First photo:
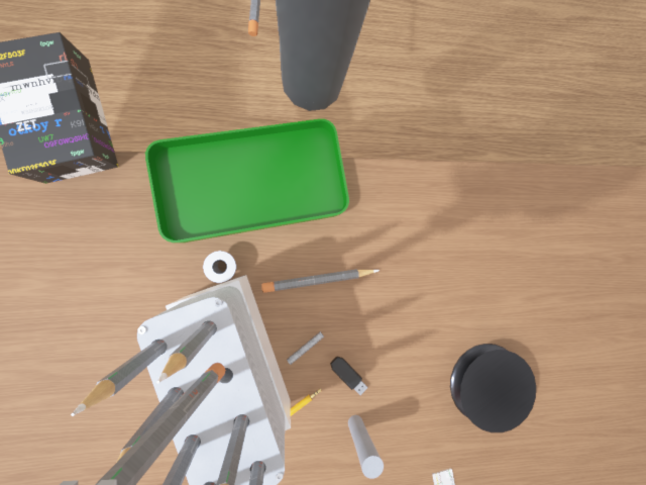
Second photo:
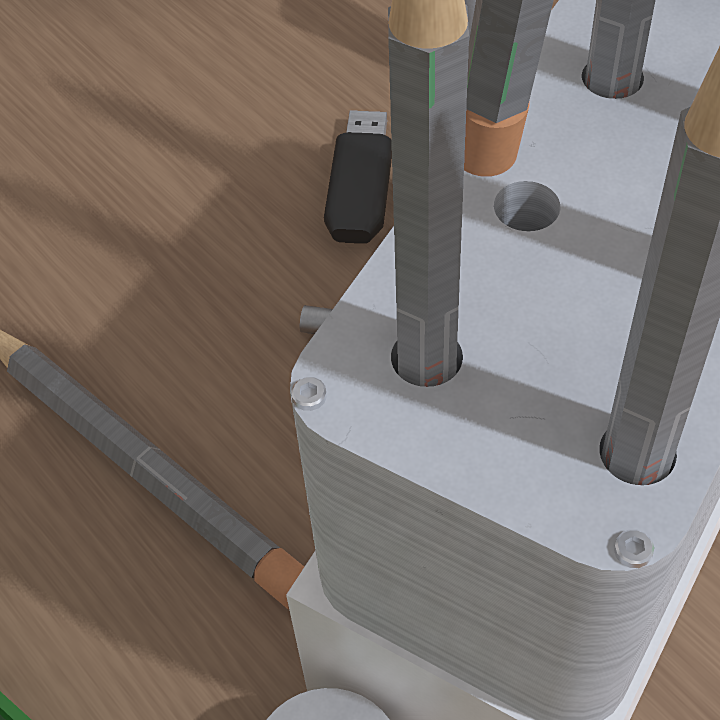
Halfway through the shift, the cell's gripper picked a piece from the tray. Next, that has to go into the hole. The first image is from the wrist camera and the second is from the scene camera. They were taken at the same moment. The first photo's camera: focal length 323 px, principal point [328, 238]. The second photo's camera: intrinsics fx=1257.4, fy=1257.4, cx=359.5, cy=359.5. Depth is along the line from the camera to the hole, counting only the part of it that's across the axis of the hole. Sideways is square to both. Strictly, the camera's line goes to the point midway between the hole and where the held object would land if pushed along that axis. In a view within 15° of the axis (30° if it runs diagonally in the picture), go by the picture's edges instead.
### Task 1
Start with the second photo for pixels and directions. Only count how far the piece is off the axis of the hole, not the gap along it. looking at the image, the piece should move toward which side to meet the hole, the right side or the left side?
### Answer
the right side
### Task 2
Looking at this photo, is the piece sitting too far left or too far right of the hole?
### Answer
It's sitting too far left.
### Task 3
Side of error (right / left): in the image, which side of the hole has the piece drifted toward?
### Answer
Left
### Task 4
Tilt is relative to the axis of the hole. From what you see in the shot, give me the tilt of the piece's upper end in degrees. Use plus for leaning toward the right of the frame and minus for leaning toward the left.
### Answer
6°
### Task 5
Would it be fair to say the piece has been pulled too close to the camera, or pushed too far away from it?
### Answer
pulled
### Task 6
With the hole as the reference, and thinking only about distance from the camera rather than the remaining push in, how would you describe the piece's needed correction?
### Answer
Further from the camera
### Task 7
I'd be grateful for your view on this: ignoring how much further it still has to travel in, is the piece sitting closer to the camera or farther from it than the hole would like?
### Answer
closer
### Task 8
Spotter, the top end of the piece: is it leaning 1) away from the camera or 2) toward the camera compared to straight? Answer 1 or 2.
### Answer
2
